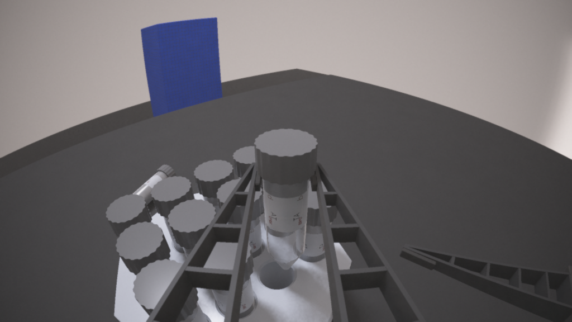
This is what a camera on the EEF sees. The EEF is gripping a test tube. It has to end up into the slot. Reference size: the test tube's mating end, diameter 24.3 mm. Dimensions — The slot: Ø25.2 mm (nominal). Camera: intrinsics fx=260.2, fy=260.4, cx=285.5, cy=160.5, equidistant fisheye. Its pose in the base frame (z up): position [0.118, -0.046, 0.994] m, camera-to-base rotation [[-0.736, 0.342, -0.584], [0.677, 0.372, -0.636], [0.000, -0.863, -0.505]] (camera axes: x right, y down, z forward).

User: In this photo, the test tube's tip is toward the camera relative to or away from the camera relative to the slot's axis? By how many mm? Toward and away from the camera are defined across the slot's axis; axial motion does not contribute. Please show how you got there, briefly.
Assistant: Tip at [285, 266], slot at [276, 273]
Gap along the axis ≈ 4.3 mm
Pushed straight in, it lands at [285, 269]
Its miss has a component of 3.6 px away from the camera
Scale that way ≈ 1.12 px/mm
Offset = 3.6 / 1.12 = 3.2 mm
Final answer: away, 3.2 mm
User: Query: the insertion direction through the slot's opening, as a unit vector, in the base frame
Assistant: [0.00, 0.00, -1.00]
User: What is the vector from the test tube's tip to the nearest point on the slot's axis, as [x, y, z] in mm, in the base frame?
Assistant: [7.1, -1.8, 0.0]
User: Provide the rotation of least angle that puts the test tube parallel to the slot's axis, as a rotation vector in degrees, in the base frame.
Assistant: [0, 0, 0]
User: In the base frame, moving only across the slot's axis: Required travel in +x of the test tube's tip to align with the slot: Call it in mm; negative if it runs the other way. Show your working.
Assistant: Move right ≈ -6.5 mm, along [-0.76, 0.65, 0.00]
Move away from the camera ≈ -3.2 mm, along [-0.65, -0.76, 0.00]
x: -6.5 × -0.76 + -3.2 × -0.65 = 7.0 mm
Final answer: +7.0
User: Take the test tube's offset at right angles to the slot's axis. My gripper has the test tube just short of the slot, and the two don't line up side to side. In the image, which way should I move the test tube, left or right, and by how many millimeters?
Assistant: Left, 6.5 mm
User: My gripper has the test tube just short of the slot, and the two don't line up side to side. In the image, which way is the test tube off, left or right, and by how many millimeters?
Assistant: Right, 6.5 mm
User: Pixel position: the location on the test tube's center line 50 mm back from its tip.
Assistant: [285, 214]
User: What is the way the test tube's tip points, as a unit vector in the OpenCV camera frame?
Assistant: [0.00, 0.86, 0.50]
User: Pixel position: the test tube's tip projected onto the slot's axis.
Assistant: [276, 270]
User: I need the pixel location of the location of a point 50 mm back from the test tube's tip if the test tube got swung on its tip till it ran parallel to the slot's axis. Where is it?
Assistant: [285, 214]
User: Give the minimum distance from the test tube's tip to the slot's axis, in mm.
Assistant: 7.3 mm
